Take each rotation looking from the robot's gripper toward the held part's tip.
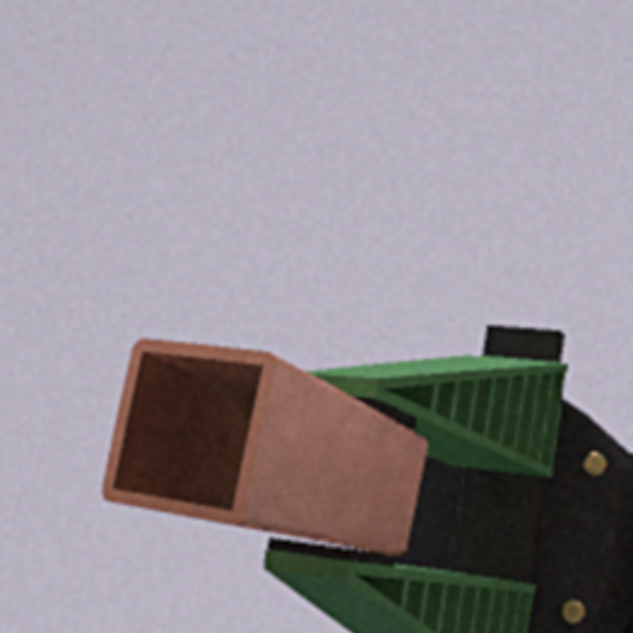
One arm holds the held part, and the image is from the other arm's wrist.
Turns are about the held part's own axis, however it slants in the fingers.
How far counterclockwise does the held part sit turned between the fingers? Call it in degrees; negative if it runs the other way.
+3
